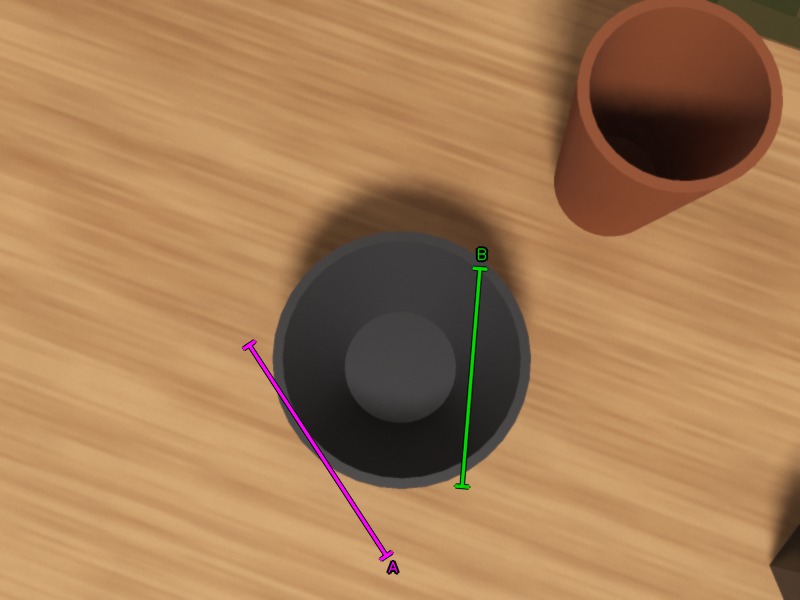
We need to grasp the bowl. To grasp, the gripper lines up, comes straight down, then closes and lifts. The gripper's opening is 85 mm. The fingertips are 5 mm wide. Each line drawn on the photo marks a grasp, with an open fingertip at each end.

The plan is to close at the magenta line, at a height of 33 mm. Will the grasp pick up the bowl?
No.
